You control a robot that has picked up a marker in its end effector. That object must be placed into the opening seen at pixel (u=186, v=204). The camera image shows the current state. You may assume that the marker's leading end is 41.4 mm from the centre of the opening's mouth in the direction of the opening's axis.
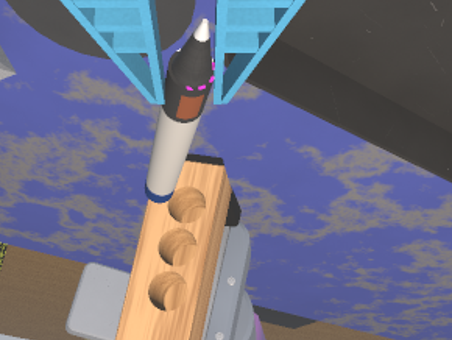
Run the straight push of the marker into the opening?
Not yet. Tilt the marker's tail end 18° to the left, pivoting on its leading end. Shift the marker 3.6 mm to the right and 6.8 mm toward the top of the picture. Then push it straight in.
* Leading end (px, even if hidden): (158, 190)
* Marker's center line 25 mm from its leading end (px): (165, 167)
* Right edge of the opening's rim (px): (205, 203)
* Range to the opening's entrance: 25.5 cm
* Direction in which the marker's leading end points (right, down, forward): [-0.16, 0.26, 0.95]
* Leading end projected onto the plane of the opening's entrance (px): (178, 219)
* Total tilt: 18°
